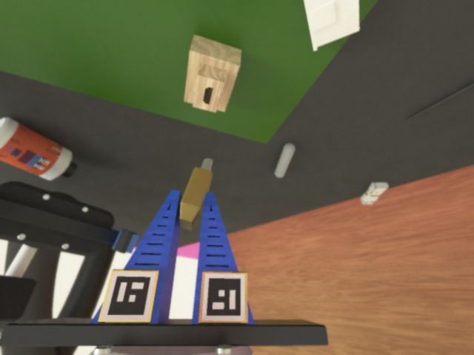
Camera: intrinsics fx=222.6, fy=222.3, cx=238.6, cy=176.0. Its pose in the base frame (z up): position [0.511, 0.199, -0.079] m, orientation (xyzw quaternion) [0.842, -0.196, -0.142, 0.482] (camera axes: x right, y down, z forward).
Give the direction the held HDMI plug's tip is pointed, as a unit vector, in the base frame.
[0.12, -0.13, -0.98]
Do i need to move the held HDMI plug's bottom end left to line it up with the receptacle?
Yes
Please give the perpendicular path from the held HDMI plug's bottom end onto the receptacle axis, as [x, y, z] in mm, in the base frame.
[-5.1, 3.8, 0.0]
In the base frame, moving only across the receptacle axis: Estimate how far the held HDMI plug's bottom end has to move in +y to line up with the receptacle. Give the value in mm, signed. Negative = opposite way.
+3.8
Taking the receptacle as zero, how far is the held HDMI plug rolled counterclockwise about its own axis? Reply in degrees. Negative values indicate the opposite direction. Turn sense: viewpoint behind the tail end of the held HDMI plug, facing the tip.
+4.8
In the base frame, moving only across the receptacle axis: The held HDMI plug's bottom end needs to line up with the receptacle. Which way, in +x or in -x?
-x
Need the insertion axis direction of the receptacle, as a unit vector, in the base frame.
[0.00, 0.00, -1.00]
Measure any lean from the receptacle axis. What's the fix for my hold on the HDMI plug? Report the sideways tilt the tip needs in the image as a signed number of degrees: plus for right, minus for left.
-10.0°
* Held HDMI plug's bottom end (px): x=207, y=165
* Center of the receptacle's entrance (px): x=207, y=95
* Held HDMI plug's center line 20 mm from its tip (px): x=195, y=197
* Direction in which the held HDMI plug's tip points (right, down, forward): [0.21, -0.82, 0.53]
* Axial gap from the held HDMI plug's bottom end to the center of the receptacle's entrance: 53.6 mm
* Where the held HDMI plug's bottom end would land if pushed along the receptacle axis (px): x=217, y=97
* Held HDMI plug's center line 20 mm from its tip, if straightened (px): x=202, y=198
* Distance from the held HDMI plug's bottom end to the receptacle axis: 6.4 mm
